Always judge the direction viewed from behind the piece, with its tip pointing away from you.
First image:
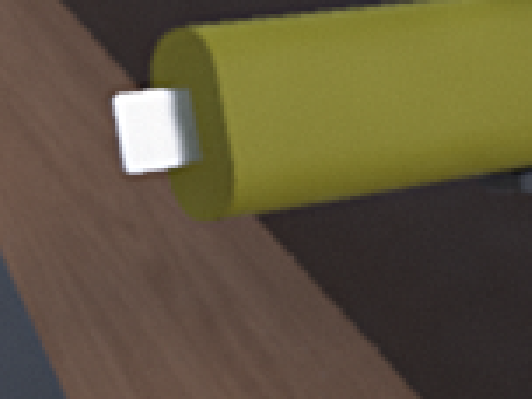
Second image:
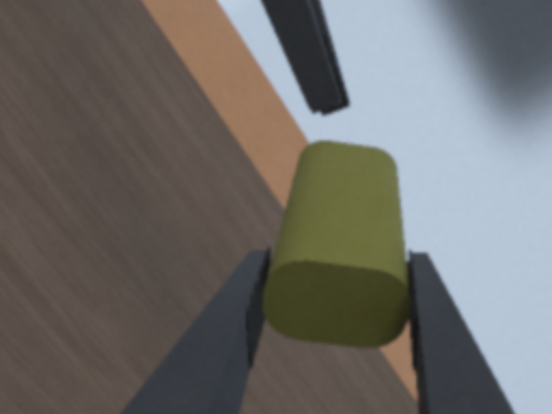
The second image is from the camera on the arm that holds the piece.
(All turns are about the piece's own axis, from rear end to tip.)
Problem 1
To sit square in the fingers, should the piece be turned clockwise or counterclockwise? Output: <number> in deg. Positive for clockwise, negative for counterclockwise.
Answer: -8
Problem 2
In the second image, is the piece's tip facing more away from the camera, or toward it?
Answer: away
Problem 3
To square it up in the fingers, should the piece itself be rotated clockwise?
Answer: no
